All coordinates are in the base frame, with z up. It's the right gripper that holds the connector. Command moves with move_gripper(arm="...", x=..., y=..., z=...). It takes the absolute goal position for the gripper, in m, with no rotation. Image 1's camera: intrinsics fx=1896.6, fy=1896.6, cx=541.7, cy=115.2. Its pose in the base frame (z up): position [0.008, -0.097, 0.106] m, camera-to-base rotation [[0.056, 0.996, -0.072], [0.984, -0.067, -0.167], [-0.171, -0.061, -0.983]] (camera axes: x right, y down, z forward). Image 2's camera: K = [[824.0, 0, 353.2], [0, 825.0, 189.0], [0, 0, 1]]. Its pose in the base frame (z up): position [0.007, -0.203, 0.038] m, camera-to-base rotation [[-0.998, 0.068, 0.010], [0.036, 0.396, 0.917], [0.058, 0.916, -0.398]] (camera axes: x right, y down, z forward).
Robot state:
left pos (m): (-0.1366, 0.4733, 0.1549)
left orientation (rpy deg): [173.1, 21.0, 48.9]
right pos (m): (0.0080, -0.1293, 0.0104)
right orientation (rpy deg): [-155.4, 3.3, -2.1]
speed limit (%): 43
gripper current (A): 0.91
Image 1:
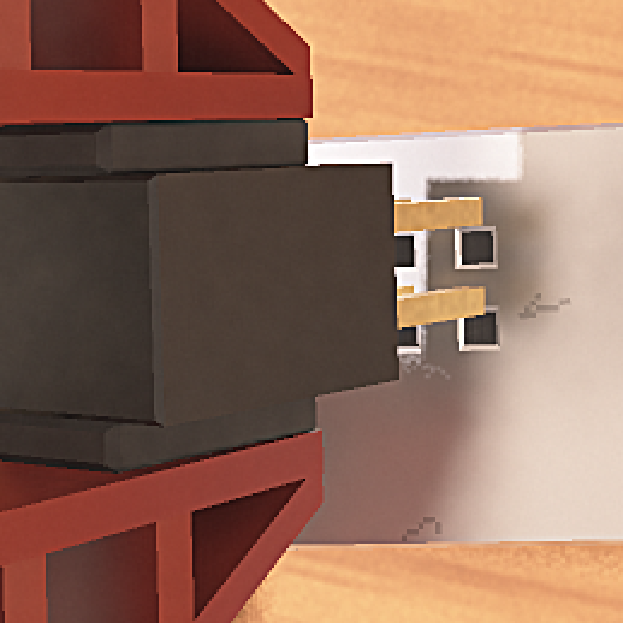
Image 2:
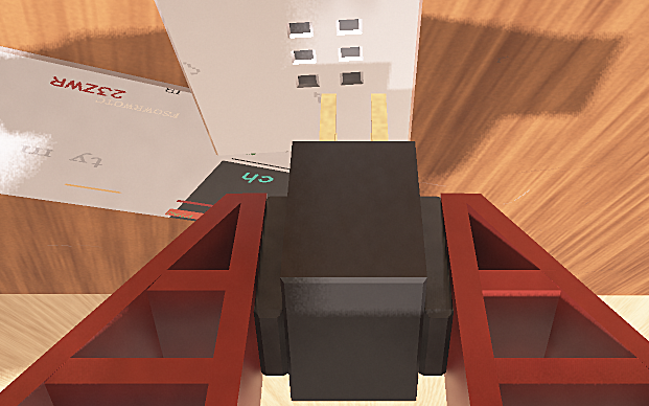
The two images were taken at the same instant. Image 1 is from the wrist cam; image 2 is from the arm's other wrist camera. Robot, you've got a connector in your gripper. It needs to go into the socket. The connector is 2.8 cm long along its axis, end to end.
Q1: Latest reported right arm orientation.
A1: [-155.4, 3.3, -2.1]
